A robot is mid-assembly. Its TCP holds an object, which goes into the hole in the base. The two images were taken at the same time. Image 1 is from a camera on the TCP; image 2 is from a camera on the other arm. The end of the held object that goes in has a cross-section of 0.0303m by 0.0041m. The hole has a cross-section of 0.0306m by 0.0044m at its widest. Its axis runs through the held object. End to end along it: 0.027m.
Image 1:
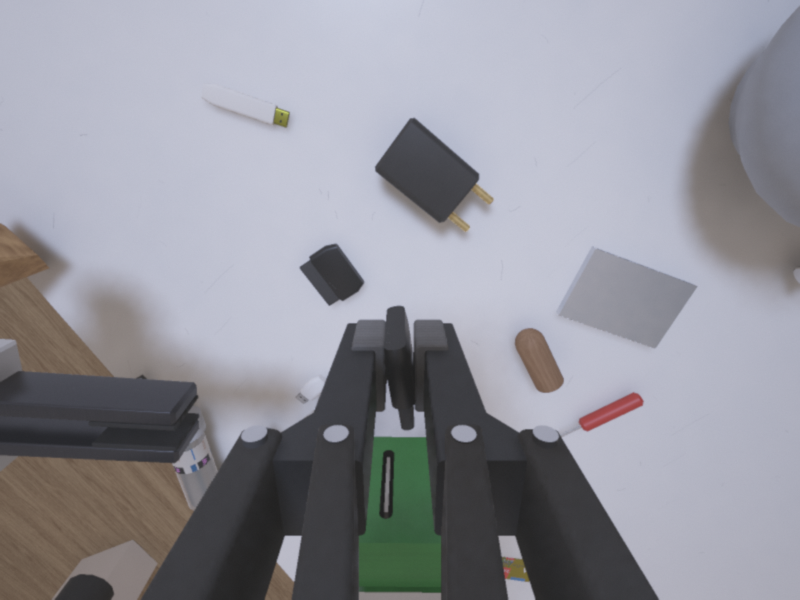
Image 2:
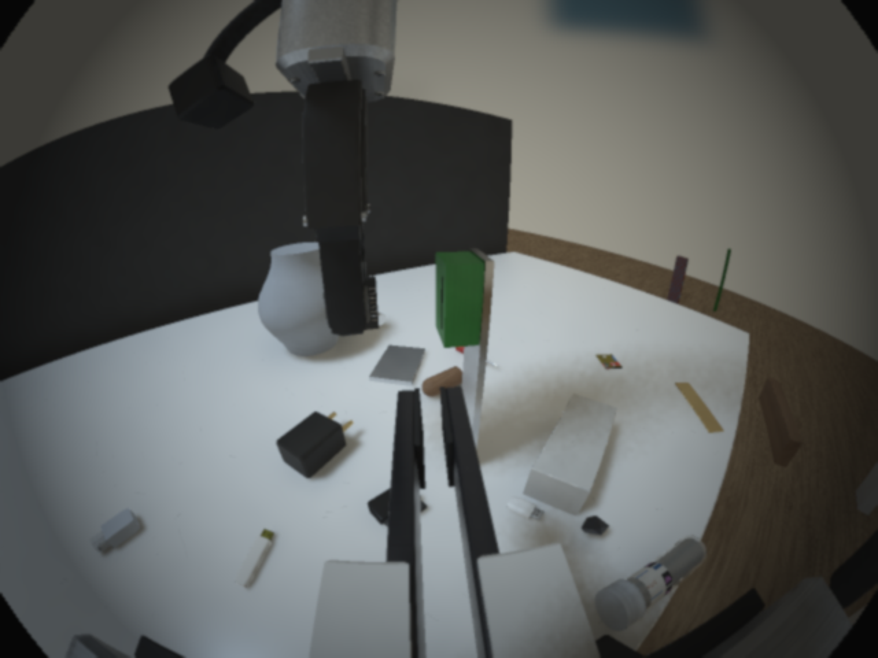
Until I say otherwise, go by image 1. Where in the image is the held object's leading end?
[407, 399]
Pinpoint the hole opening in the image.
[387, 481]
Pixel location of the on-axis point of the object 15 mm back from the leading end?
[400, 359]
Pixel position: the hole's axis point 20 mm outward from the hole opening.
[386, 435]
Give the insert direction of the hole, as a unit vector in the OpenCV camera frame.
[0.00, 0.93, 0.38]
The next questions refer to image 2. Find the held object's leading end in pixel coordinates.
[377, 303]
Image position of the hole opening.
[441, 303]
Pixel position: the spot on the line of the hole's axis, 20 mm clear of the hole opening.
[404, 305]
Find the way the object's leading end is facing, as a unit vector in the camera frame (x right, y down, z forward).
[0.95, -0.11, 0.29]
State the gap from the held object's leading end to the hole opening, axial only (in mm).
34.7 mm
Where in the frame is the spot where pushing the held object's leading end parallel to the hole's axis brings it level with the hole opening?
[439, 299]
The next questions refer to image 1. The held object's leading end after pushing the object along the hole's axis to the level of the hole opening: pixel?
[406, 480]
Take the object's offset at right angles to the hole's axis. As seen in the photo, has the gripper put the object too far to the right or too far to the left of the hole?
It has put it too far to the right.
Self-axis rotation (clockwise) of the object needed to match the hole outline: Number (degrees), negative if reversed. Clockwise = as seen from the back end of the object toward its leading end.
0
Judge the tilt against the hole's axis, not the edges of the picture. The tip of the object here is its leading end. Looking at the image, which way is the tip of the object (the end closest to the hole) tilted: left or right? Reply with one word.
right
